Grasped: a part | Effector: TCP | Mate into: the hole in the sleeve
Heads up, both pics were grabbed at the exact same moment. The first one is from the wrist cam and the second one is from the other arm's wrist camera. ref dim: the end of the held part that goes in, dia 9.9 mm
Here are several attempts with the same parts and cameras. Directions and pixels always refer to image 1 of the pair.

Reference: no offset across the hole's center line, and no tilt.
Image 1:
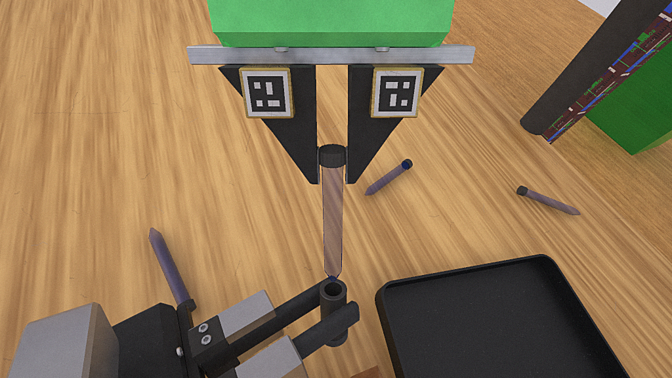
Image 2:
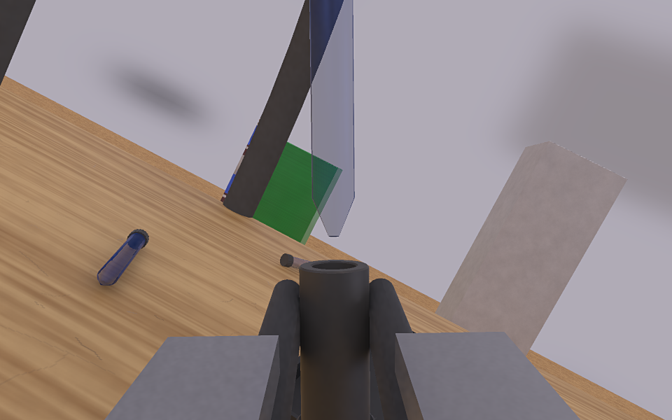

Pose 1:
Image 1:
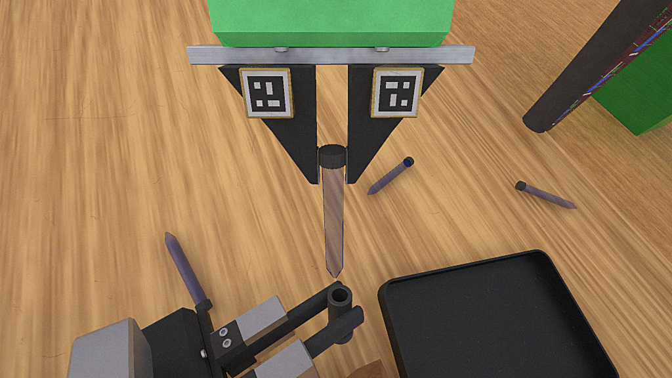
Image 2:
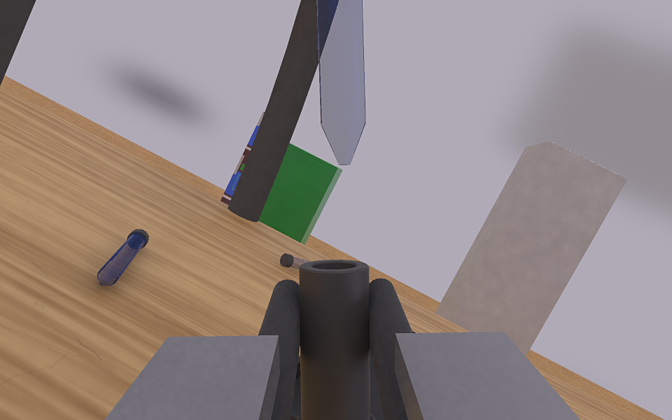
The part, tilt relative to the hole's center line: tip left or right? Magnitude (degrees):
0°
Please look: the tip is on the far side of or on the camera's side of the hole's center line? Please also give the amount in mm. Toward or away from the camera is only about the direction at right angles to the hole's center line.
camera's side, 4.7 mm
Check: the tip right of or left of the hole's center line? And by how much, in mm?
left, 2.9 mm
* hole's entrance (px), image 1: (339, 294)

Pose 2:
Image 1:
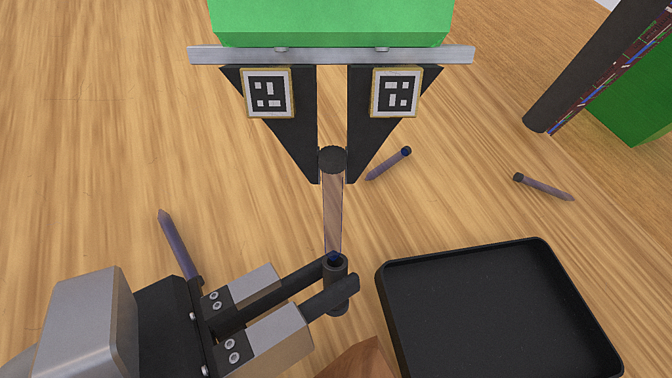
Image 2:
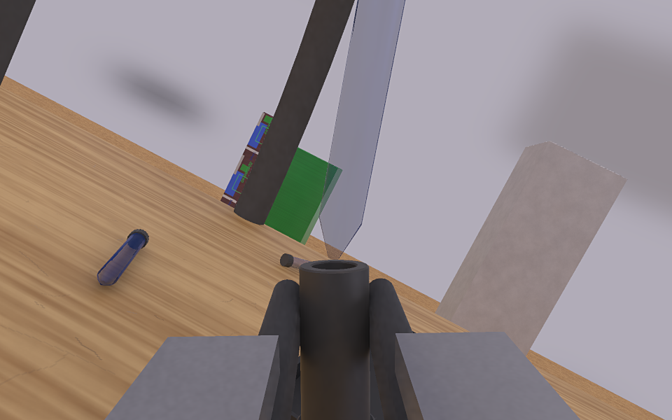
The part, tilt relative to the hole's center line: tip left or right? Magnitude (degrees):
0°
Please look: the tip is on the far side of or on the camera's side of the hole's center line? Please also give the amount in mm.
camera's side, 0.7 mm
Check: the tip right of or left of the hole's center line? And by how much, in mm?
left, 1.4 mm
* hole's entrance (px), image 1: (335, 260)

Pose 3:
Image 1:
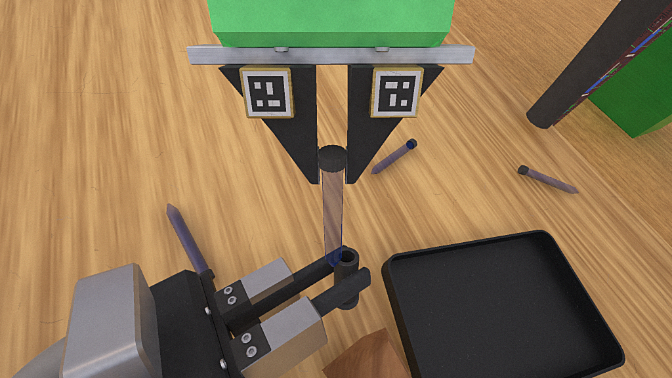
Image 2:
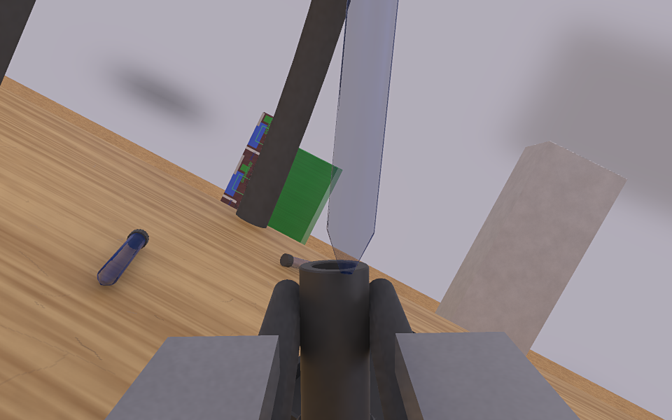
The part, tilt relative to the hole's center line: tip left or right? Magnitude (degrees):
0°
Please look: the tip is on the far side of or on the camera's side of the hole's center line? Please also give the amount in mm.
camera's side, 8.3 mm
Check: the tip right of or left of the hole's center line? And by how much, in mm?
left, 8.1 mm
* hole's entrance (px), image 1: (346, 255)

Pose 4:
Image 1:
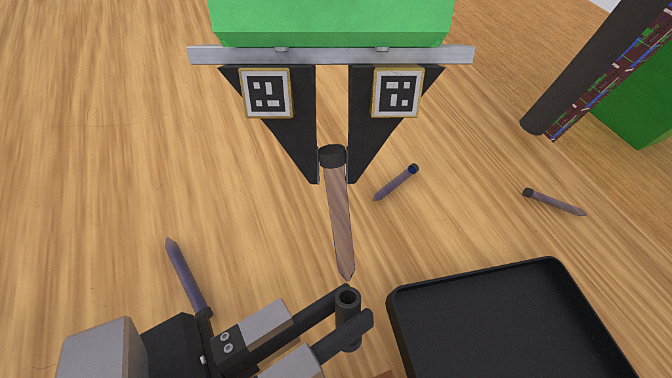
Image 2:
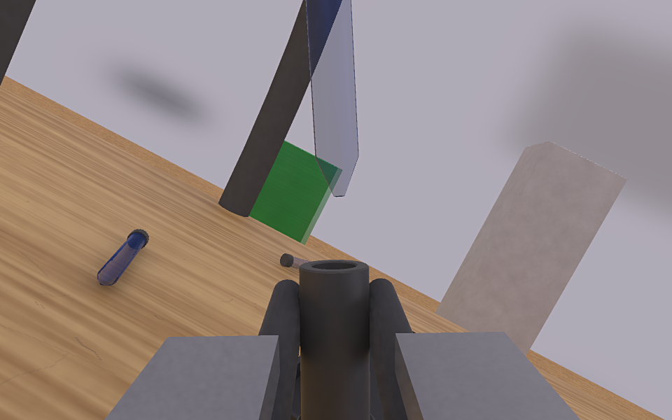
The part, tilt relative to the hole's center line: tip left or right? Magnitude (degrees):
right, 5°
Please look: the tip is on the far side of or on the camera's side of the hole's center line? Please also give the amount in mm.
camera's side, 1.6 mm
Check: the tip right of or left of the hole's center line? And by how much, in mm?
right, 0.1 mm
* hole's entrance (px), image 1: (347, 296)

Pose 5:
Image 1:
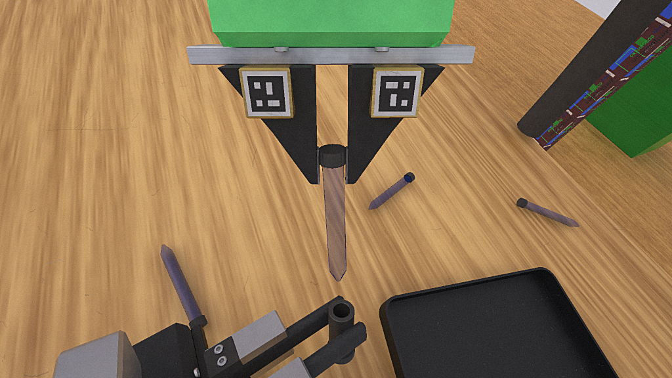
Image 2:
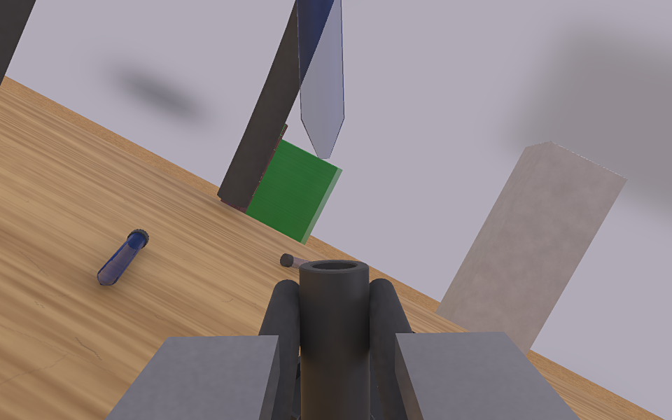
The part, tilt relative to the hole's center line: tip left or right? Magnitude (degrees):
right, 2°
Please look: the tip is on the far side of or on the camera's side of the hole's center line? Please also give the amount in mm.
far side, 1.1 mm
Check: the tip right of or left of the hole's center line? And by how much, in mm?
left, 2.1 mm
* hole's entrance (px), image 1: (341, 309)
